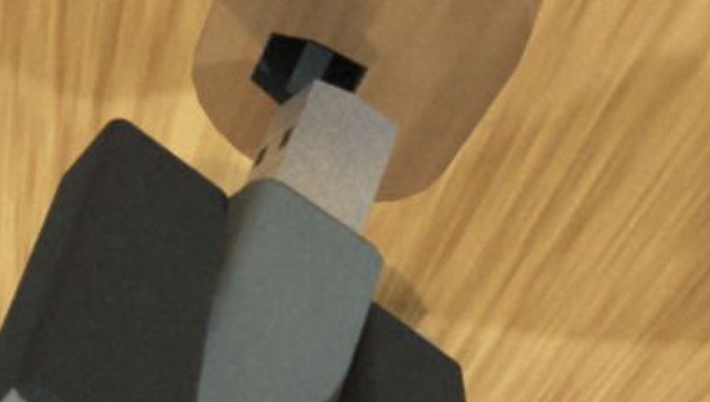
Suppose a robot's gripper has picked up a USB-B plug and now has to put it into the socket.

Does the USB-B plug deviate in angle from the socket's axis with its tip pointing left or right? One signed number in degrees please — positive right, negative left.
-2

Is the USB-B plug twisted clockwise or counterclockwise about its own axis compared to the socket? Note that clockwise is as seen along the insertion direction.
Clockwise

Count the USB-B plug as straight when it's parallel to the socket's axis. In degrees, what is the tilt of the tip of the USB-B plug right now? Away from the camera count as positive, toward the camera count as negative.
-3°

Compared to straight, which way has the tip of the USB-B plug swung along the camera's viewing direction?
Toward the camera

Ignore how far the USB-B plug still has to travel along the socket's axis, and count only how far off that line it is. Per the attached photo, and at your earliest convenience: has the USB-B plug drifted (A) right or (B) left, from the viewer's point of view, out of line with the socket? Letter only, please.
A

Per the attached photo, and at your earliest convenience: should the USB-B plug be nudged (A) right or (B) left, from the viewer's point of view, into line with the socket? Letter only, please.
B
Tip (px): (333, 119)
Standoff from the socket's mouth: 3.3 mm
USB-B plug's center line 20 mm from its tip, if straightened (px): (241, 320)
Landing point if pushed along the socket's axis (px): (346, 90)
